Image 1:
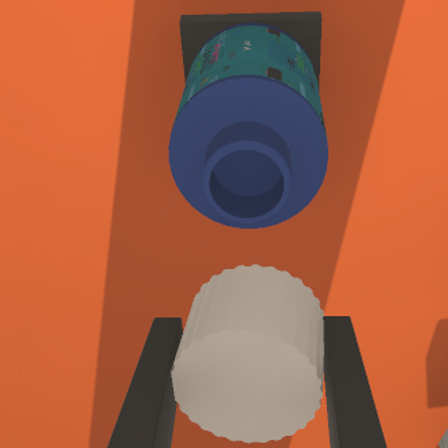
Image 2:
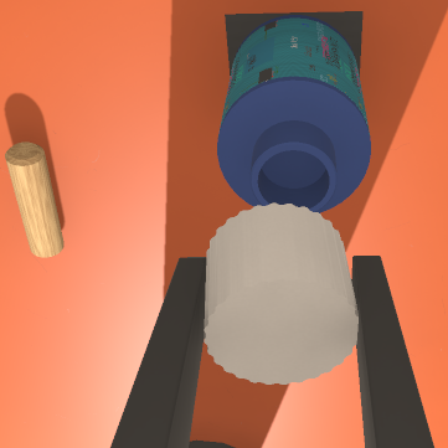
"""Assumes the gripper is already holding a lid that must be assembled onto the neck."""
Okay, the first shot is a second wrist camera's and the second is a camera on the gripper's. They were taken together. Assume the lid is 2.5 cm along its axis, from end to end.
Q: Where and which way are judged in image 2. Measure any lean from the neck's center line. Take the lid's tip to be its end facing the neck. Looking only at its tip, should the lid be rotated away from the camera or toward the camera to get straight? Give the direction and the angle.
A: Away from the camera, 2°
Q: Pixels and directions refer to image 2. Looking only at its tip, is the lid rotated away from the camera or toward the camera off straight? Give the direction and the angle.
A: Toward the camera, 2°
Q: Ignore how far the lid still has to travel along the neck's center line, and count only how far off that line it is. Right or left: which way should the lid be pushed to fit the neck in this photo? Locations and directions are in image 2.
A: It should be pushed to the right.
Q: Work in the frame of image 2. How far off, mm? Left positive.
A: 4.2 mm
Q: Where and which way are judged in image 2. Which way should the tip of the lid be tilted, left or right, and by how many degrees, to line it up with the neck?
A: Right, 5 degrees
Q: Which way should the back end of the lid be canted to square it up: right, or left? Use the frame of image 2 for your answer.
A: It should be canted left.
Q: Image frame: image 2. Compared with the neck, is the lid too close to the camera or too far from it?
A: Too close
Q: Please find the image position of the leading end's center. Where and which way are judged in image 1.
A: (257, 321)
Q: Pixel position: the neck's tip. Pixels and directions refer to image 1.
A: (246, 185)
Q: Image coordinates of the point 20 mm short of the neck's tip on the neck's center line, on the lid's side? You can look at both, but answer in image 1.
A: (244, 219)
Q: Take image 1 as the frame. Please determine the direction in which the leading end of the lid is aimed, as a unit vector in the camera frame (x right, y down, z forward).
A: [0.11, -0.61, 0.79]
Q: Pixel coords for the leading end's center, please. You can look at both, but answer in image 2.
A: (275, 259)
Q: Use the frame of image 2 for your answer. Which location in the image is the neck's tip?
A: (293, 182)
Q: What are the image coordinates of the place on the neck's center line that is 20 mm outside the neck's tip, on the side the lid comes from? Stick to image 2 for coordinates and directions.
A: (293, 219)
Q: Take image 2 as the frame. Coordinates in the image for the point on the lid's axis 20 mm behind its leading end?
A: (281, 320)
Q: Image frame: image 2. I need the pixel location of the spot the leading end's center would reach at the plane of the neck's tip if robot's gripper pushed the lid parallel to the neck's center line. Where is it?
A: (280, 152)
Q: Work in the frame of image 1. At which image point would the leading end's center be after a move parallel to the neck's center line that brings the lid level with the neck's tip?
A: (260, 216)
